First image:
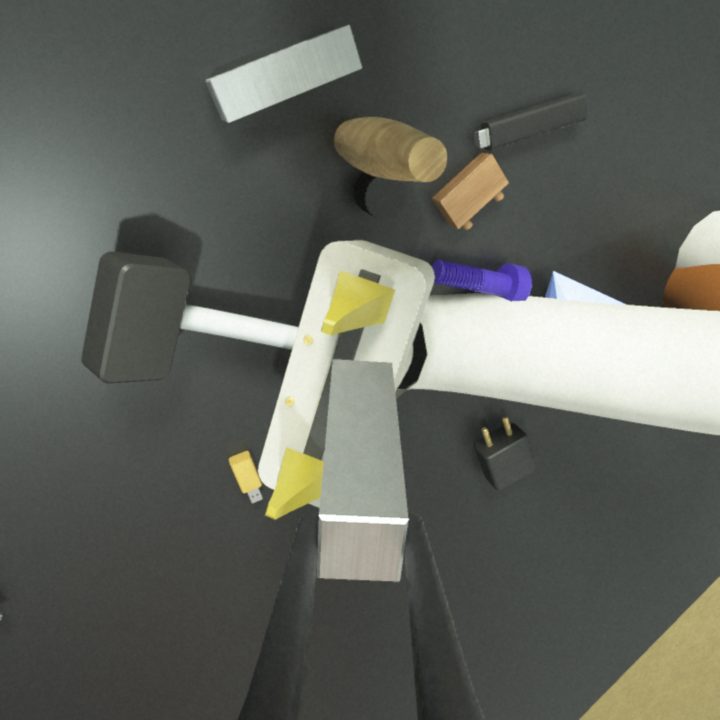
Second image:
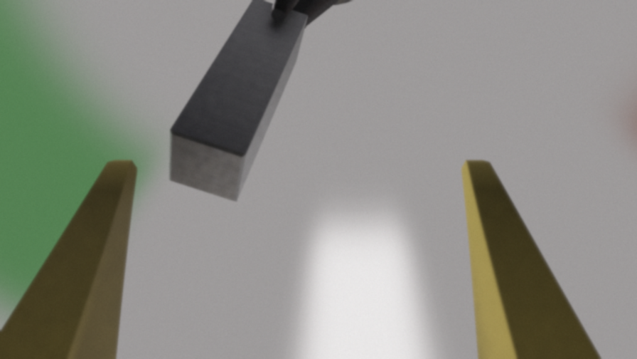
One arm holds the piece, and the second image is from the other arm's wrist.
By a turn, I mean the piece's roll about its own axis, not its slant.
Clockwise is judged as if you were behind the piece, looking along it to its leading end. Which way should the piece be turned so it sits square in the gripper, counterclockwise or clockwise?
Counterclockwise

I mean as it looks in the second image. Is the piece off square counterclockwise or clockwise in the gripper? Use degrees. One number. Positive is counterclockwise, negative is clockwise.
4

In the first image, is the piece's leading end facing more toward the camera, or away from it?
Away

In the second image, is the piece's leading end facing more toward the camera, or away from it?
Toward
